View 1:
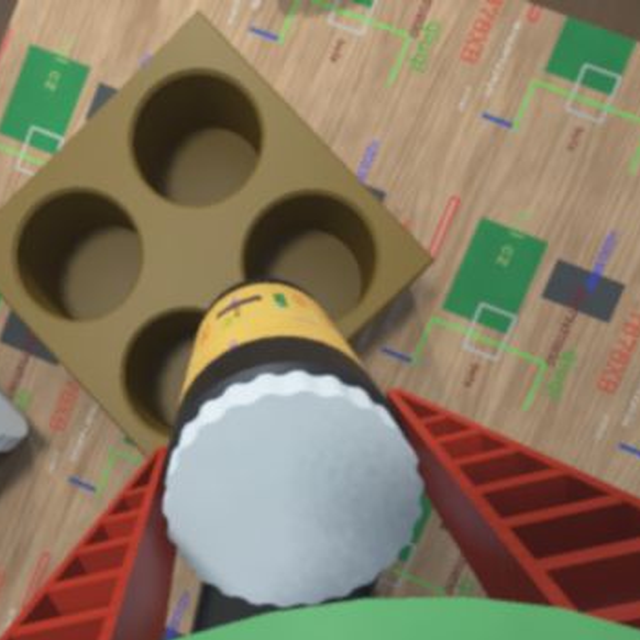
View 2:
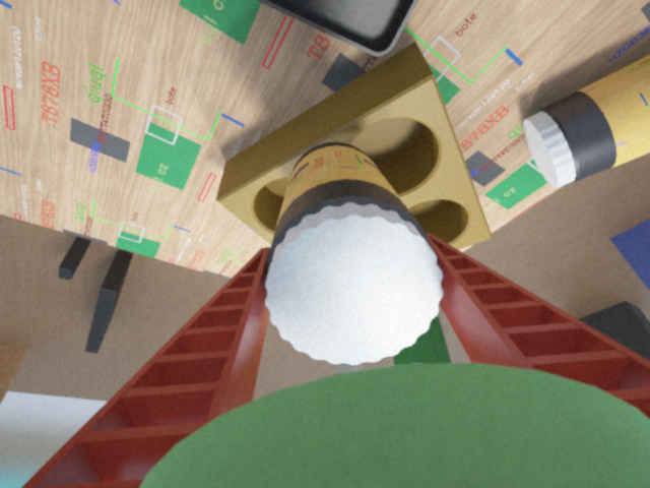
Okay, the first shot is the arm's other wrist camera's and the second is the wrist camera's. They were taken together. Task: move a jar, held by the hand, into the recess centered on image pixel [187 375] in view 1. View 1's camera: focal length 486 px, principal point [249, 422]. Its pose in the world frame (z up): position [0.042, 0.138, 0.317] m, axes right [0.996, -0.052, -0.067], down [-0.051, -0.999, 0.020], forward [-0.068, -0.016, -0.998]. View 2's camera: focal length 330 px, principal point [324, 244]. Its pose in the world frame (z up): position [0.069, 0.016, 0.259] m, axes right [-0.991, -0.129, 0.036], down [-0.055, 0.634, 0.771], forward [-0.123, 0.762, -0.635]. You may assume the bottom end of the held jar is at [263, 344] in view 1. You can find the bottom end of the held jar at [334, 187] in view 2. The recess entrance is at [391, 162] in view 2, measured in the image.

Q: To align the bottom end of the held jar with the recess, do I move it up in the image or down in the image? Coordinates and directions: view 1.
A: Down
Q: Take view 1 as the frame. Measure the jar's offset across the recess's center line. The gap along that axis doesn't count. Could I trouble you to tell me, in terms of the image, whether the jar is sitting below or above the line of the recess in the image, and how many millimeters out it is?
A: Above, 14 mm
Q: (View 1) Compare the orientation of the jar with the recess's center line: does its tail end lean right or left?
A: Right
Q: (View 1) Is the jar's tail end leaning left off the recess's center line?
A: No
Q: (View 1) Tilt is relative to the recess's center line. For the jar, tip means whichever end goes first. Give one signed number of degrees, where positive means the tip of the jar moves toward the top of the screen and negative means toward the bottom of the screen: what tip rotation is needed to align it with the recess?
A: -24.4
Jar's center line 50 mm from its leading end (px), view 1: [270, 379]
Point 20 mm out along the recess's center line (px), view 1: [179, 372]
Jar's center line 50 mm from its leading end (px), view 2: [338, 211]
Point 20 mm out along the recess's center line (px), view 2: [396, 180]
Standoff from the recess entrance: 20 mm
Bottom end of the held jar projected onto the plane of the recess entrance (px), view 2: [332, 170]
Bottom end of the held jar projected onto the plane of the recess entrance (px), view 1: [265, 349]
